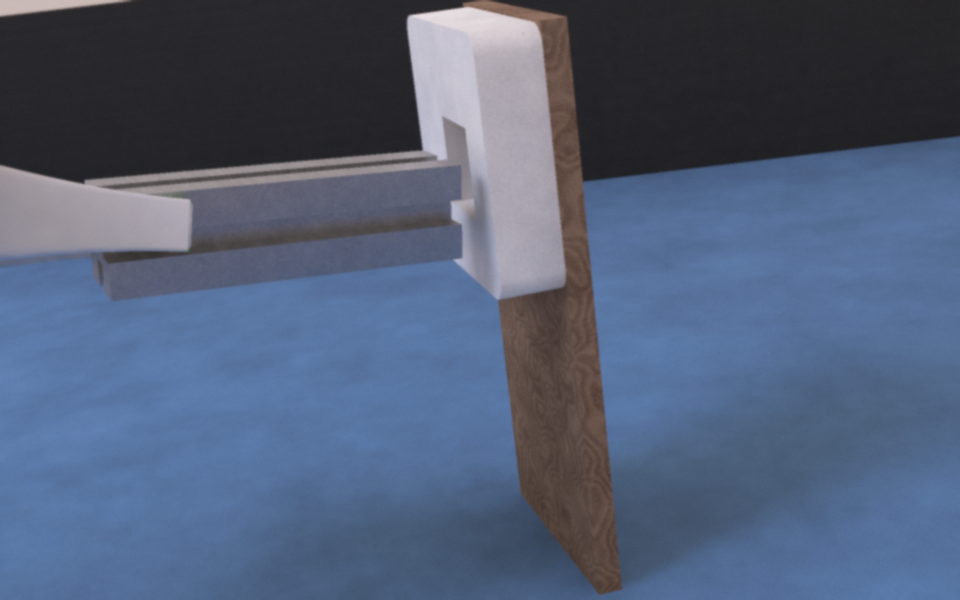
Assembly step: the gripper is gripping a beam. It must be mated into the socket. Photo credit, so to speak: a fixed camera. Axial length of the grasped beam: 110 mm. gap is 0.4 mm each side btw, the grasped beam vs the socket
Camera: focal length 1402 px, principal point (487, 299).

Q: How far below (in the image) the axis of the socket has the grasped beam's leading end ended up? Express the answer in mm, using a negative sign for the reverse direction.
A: 11
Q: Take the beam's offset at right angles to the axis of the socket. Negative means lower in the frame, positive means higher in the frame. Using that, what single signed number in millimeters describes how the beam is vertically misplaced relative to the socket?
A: -11 mm
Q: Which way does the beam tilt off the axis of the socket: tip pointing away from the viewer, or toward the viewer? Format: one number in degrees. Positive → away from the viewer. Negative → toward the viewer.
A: 10
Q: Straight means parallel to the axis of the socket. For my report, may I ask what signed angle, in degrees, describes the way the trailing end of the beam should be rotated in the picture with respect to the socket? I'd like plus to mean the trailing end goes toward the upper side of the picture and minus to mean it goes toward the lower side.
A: -4°
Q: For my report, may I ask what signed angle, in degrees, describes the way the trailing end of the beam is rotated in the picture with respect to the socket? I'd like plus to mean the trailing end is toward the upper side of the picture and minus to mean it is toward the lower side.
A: +4°
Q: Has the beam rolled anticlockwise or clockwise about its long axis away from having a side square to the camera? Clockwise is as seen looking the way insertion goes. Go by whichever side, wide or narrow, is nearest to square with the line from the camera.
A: clockwise
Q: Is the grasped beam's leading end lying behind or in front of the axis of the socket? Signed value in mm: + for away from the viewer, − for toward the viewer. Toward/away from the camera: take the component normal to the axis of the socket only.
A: -17
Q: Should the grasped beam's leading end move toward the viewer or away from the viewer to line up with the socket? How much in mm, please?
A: away, 17 mm
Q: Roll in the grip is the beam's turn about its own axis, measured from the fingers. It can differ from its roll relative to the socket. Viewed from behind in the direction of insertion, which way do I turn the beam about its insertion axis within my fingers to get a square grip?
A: Anticlockwise
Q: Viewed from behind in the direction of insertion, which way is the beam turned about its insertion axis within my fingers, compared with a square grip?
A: Clockwise
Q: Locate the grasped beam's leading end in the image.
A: (443, 203)
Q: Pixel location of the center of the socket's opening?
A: (458, 166)
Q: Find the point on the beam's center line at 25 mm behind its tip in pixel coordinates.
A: (370, 210)
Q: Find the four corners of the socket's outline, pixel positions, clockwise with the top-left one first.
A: (441, 115), (465, 128), (476, 220), (452, 202)
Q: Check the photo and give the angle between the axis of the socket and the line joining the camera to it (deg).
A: 77 deg
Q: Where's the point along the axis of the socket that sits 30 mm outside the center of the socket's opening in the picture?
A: (371, 181)
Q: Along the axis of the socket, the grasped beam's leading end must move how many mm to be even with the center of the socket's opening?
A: 11 mm
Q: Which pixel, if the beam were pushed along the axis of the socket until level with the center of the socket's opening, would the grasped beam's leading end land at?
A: (476, 197)
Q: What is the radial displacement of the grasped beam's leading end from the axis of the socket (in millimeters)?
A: 20 mm
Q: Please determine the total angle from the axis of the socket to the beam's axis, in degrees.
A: 11 deg
